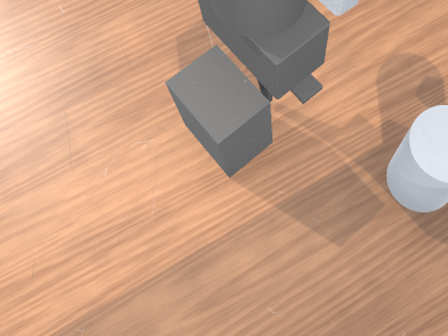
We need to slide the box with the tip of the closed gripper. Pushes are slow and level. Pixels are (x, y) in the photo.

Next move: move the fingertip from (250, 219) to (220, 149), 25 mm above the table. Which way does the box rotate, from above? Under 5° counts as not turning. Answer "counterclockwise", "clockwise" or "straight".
clockwise
